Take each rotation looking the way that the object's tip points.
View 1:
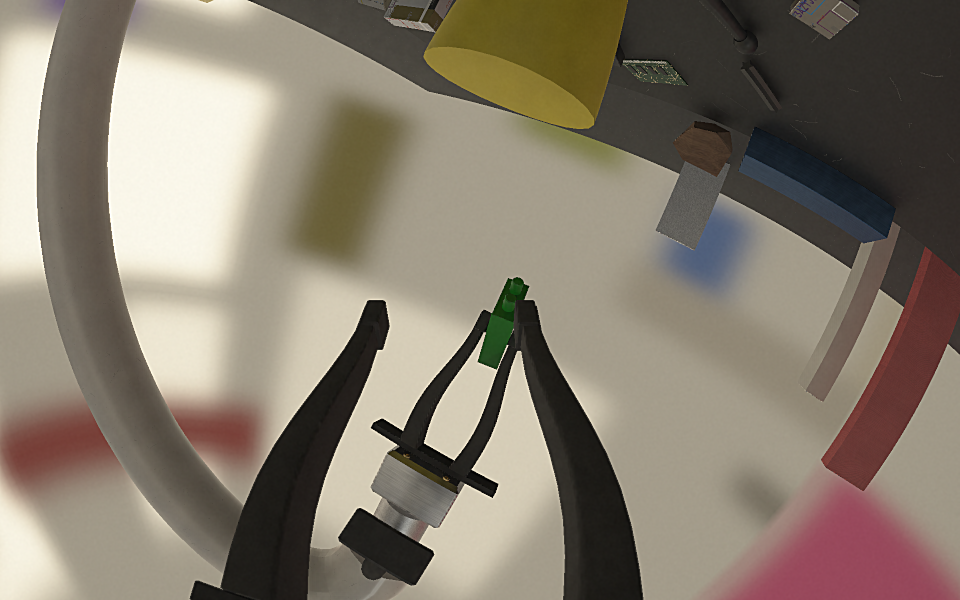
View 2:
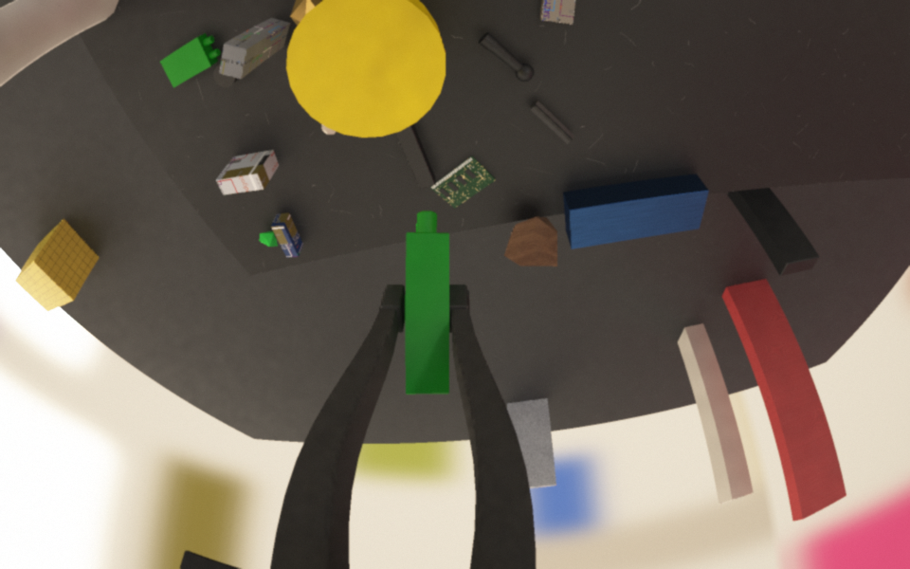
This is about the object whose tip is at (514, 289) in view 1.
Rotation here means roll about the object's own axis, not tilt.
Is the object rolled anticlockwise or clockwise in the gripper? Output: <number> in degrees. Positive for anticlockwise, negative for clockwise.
-7
